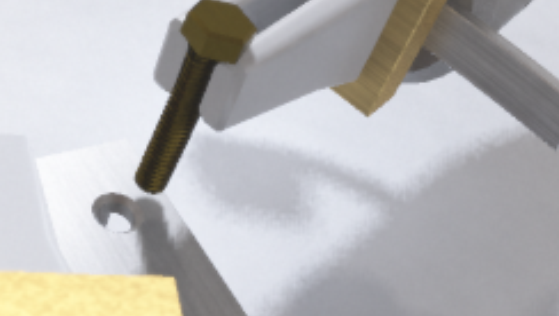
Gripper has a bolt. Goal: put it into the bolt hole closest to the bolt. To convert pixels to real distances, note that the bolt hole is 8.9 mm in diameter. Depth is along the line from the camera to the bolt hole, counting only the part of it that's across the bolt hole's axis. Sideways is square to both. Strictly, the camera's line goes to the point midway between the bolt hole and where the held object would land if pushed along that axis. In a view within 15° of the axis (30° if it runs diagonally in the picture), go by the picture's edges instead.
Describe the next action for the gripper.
Swing the bolt's back end 3° left, pivoting on its tip. Move the bolt 4.5 mm left and 8.5 mm toward the camera. Then guide it straight in.
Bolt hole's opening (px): (117, 212)
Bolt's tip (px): (150, 181)
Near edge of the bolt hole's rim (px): (112, 226)
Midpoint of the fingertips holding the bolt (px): (193, 77)
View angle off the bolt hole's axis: 43°
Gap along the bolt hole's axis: 4.4 mm
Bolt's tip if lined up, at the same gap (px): (122, 199)
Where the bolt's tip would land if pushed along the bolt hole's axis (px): (145, 194)
